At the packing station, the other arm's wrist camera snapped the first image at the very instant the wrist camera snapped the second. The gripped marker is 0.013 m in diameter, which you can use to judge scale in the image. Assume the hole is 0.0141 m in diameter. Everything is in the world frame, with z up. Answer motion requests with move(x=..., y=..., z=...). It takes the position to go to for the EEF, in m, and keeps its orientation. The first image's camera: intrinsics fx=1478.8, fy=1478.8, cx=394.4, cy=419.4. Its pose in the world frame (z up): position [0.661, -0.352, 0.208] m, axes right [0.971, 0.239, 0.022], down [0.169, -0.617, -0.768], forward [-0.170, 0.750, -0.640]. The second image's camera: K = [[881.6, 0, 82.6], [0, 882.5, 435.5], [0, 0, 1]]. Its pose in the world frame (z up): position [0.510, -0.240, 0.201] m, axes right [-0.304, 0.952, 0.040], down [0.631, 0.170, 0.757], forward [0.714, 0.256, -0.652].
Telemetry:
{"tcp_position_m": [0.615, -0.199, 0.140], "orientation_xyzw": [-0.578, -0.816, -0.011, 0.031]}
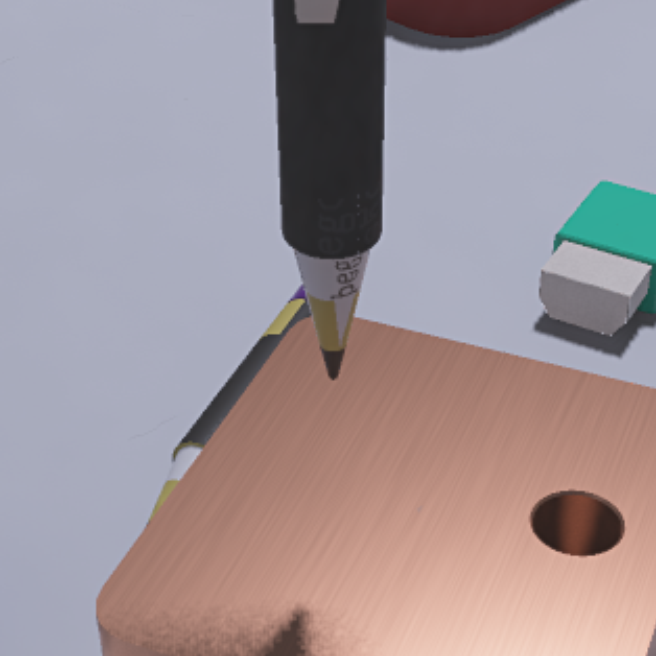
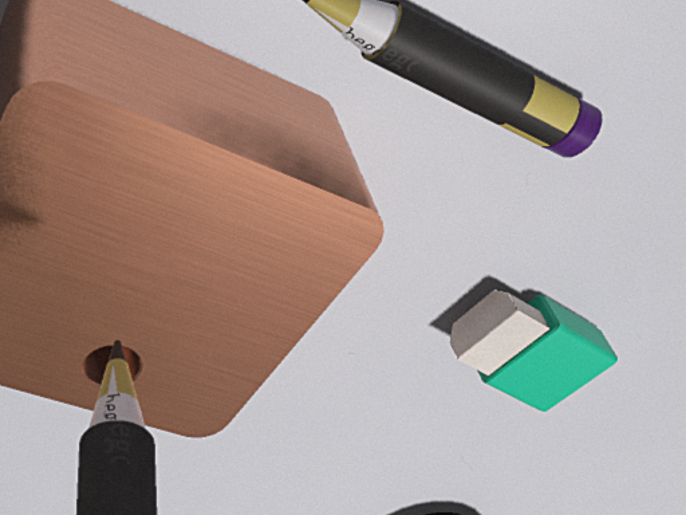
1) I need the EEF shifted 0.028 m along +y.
move(x=0.615, y=-0.171, z=0.140)
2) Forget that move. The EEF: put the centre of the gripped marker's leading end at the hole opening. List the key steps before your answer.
Now at [0.615, -0.199, 0.140]
Move by [0.036, 0.013, -0.032]
x: 0.615 + 0.036 = 0.651
y: -0.199 + 0.013 = -0.186
z: 0.140 - 0.032 = 0.108
=> move(x=0.651, y=-0.186, z=0.108)
